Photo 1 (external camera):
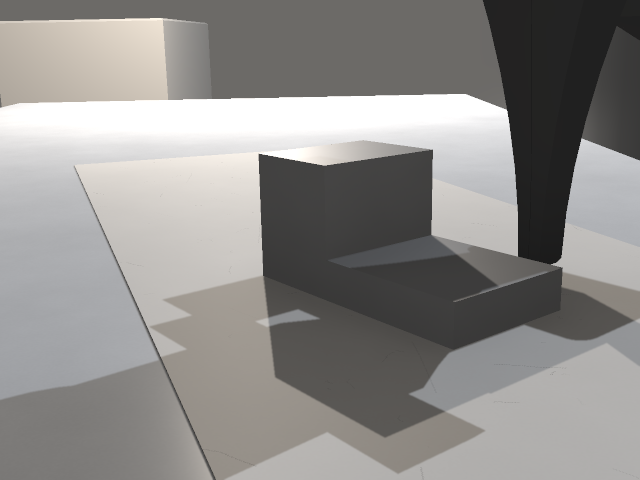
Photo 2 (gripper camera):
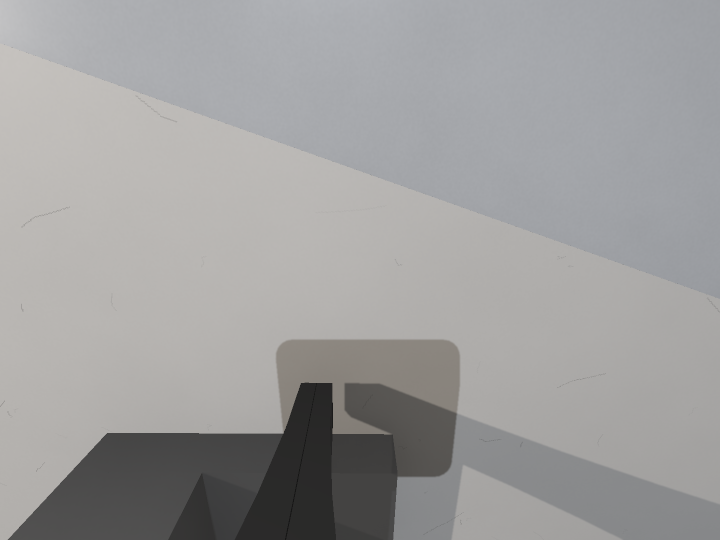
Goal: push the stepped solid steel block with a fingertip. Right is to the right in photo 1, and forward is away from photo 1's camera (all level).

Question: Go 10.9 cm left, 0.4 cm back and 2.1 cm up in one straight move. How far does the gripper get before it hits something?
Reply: About 1.8 cm
